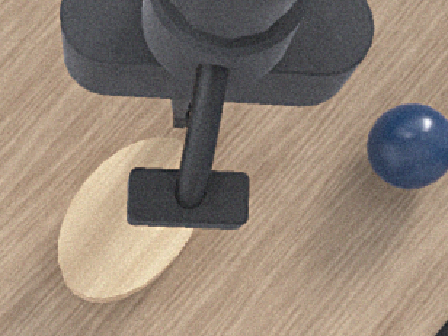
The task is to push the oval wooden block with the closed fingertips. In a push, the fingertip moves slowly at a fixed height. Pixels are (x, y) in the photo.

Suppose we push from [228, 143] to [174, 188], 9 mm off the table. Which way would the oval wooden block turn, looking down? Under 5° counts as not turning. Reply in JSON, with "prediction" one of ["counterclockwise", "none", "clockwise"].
{"prediction": "none"}
